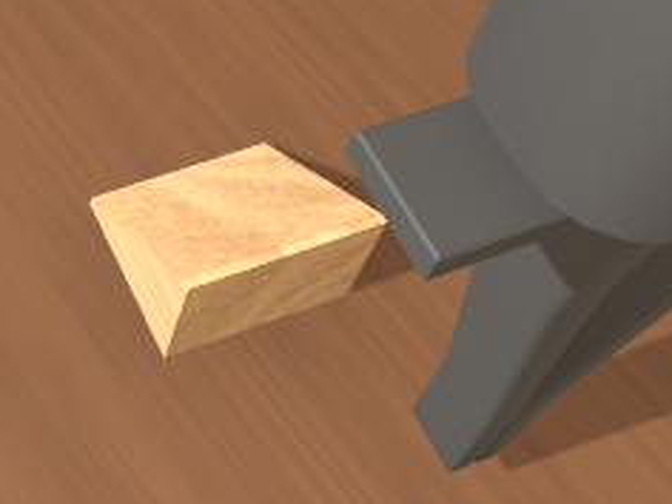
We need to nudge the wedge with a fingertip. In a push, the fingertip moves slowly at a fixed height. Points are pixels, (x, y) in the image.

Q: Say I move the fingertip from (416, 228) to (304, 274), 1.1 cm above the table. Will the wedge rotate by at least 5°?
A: Yes
